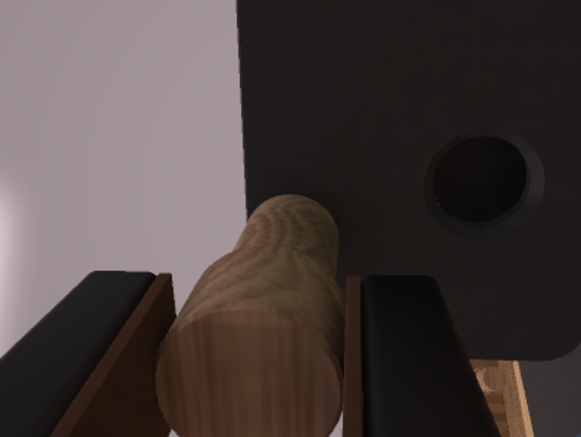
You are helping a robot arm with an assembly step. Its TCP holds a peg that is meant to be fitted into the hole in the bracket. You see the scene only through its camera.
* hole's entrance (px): [483, 186]
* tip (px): [292, 239]
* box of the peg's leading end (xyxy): [245, 194, 338, 281]
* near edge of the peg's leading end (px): [283, 195]
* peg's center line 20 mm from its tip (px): [274, 298]
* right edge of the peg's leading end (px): [338, 233]
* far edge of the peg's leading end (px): [299, 281]
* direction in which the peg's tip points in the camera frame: [0.06, -0.31, 0.95]
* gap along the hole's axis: 2.1 mm
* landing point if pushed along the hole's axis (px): [293, 233]
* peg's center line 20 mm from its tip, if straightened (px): [276, 302]

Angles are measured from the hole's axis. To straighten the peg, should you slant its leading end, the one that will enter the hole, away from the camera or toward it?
toward

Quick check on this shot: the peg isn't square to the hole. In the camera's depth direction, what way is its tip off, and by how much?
Away from the camera, 2°

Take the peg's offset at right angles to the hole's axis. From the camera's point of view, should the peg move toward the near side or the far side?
Toward the near side.

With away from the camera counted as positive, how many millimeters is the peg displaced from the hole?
4.0 mm

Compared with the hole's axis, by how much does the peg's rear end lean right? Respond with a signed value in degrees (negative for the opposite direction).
0
